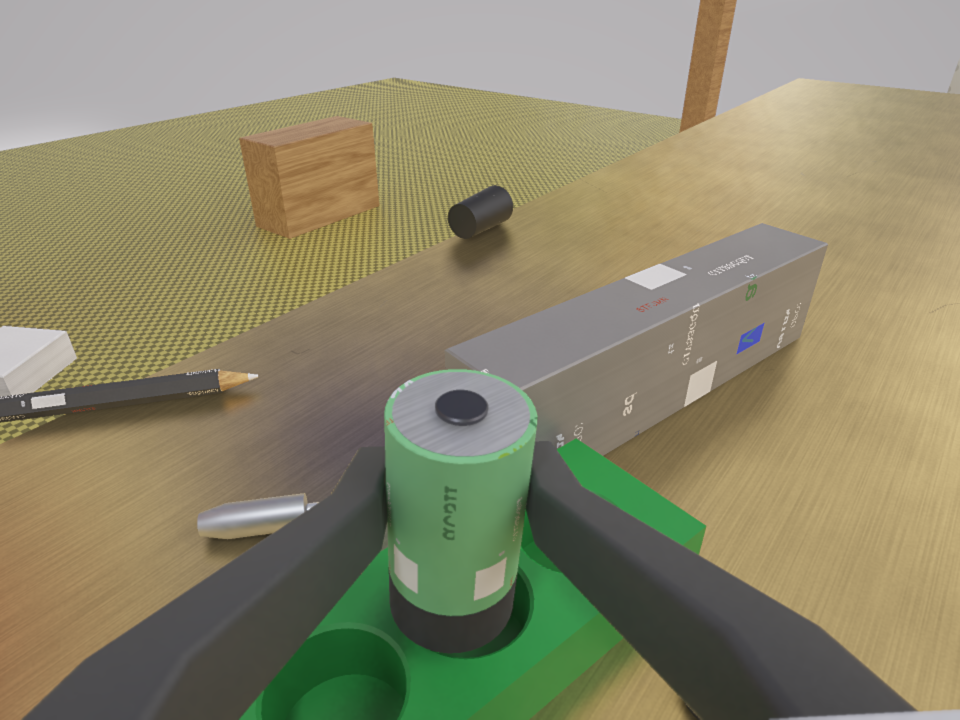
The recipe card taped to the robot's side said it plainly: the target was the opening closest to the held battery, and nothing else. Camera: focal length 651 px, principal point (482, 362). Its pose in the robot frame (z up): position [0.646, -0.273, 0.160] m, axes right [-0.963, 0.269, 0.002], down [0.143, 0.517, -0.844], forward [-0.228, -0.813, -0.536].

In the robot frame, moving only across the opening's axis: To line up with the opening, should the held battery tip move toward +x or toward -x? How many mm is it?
-x, 4 mm

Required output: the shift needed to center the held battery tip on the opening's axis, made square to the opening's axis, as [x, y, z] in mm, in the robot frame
[-4.0, -1.9, 0.0]

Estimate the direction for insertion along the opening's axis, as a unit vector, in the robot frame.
[0.00, 0.00, -1.00]

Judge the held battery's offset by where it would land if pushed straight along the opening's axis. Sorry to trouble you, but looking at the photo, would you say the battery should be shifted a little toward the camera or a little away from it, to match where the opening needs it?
away

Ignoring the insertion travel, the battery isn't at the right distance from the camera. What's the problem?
It's too close to the camera.

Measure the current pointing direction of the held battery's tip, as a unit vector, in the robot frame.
[0.05, -0.03, -1.00]

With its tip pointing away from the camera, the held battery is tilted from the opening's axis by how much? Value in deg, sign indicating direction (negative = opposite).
1

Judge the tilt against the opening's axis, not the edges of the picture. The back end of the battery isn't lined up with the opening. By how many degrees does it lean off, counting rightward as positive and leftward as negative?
+3°

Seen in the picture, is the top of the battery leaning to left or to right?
right
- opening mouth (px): (467, 597)
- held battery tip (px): (451, 598)
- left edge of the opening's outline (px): (404, 600)
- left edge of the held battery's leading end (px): (389, 598)
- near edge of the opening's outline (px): (469, 655)
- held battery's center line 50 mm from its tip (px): (461, 410)
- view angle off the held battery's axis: 37°
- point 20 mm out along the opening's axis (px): (466, 533)
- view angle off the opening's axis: 38°
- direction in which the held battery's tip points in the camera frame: [-0.06, 0.84, 0.55]
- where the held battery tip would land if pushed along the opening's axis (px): (451, 609)
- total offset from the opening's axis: 4 mm
